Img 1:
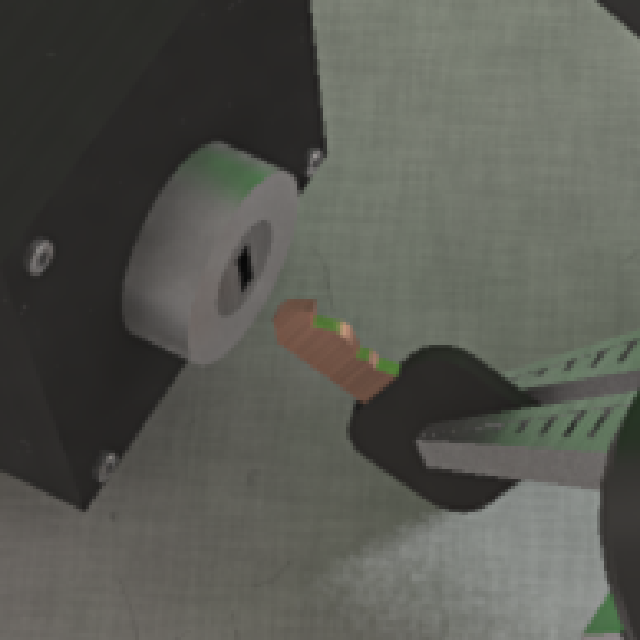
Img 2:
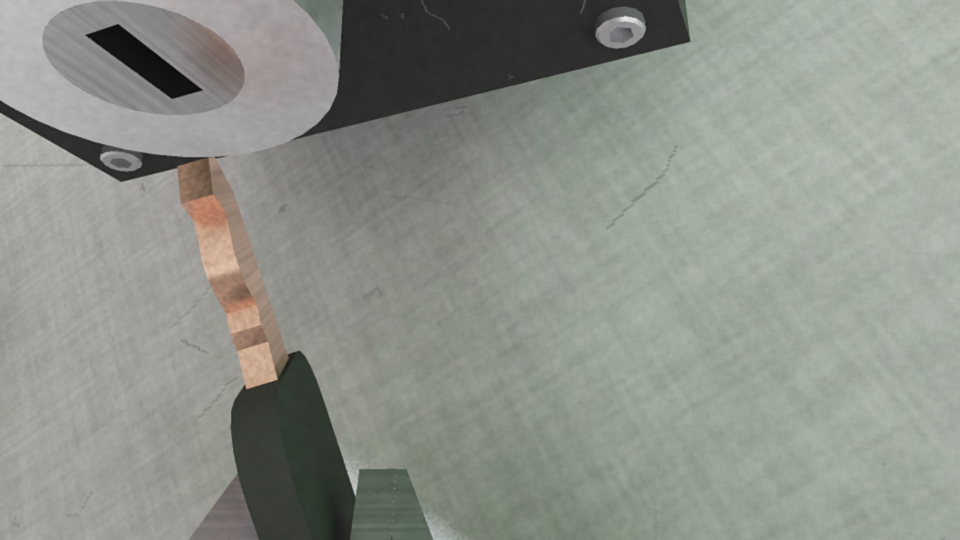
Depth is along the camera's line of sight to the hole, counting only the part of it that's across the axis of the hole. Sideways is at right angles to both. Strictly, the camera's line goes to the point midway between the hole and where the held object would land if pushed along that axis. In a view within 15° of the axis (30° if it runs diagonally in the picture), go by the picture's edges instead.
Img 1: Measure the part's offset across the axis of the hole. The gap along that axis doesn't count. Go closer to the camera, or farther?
Closer.
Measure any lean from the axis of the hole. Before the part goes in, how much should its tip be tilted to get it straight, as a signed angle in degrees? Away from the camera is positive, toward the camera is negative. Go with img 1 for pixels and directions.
+32°
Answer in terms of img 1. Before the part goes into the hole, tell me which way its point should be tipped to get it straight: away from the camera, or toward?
Away
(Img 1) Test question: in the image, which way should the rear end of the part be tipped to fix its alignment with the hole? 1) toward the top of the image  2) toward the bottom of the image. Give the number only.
1
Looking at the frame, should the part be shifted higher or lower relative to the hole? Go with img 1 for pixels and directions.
Higher
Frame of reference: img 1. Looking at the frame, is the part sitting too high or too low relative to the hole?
Too low
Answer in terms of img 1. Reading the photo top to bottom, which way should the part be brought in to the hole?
Toward the top
